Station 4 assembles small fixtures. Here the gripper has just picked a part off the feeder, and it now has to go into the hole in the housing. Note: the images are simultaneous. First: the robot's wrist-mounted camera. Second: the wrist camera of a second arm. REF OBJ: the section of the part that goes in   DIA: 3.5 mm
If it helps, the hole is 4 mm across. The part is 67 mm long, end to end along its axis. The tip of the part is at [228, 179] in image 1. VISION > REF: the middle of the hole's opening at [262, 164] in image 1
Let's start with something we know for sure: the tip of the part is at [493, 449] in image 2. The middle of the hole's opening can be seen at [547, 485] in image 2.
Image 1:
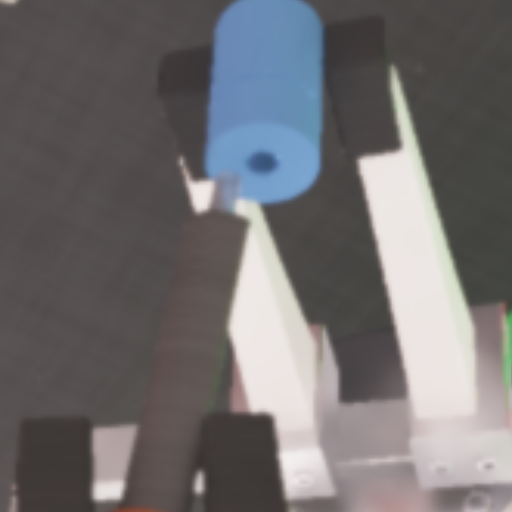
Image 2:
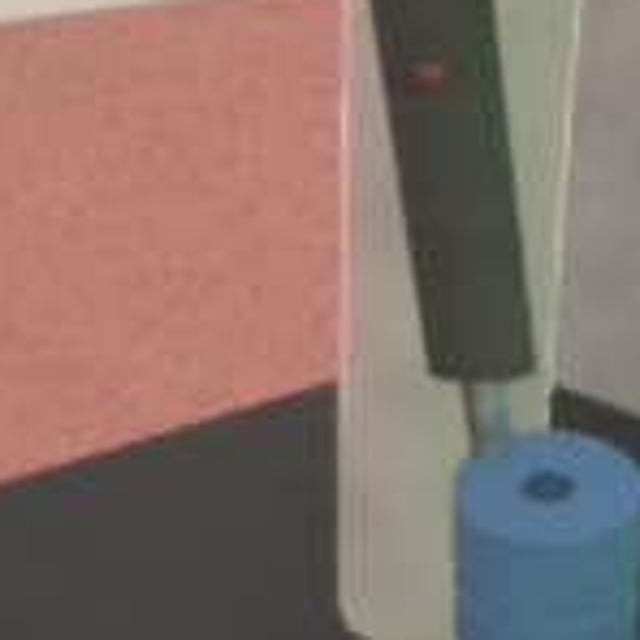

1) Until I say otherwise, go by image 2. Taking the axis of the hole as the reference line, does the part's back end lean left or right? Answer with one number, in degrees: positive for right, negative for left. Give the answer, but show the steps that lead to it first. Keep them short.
Tip at [493, 449]
30 mm back along its center line: [438, 56]
If it were straight, that would be at [490, 59]
The difference has a component of 52.0 px left
At about 15.62 px/mm, that's 52.0 / 15.62 = 3.3 mm
Its back end leans asin(3.3 / 30) = 6° that way, so its tip points right
=> -6

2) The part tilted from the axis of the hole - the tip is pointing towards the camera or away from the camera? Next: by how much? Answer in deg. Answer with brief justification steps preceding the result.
If it were straight, the part would be seen about 55° from end-on
It's seen about 57° from end-on
Its back end leans 57 - 55 = 2° away from the camera, so its tip points towards the camera
=> 2° towards

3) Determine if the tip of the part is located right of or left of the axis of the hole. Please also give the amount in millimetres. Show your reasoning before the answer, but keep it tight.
Tip at [493, 449], hole at [547, 485]
Gap along the axis ≈ 2.6 mm
Pushed straight in, it lands at [493, 477]
Its miss has a component of 54.3 px left
Scale that way ≈ 13.36 px/mm
Offset = 54.3 / 13.36 = 4.1 mm
=> 4.1 mm left
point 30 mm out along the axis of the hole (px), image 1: [252, 358]
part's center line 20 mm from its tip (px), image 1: [200, 304]
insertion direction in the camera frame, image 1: [0.09, -0.86, 0.51]
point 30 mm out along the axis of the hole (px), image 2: [553, 104]
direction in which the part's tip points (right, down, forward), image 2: [0.11, 0.75, 0.65]
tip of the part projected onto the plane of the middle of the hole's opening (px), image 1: [229, 163]
